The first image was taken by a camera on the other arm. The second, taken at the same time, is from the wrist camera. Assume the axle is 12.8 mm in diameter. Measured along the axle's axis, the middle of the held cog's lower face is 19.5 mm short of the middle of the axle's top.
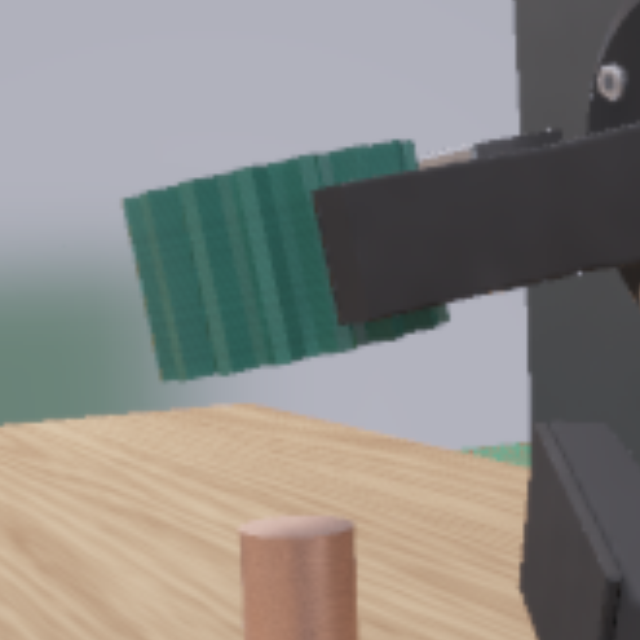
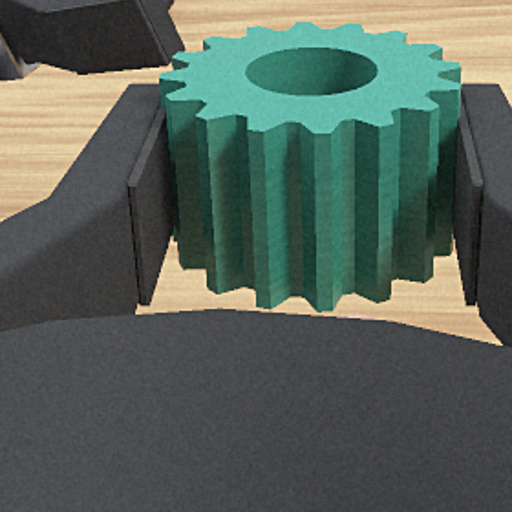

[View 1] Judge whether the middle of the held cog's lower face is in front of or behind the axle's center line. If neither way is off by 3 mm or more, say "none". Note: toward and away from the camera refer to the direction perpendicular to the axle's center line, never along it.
none
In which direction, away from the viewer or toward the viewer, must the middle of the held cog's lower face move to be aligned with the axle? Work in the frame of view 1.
Away
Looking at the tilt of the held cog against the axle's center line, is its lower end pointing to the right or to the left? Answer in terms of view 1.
Right
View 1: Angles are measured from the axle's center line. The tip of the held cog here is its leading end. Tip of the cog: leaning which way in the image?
Right
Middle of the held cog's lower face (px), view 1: x=304, y=349
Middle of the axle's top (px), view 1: x=296, y=526
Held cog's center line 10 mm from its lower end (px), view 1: x=285, y=258
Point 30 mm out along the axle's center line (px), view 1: x=284, y=253
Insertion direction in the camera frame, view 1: [0.05, 0.99, 0.16]
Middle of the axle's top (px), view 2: x=347, y=349
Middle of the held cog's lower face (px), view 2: x=314, y=231
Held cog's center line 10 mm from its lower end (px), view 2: x=313, y=152
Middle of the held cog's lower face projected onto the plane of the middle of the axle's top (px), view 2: x=332, y=354
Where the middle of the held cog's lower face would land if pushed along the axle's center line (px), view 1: x=311, y=527
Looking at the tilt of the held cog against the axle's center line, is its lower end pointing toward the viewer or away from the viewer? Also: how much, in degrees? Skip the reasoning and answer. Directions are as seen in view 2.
Toward, 7.0°
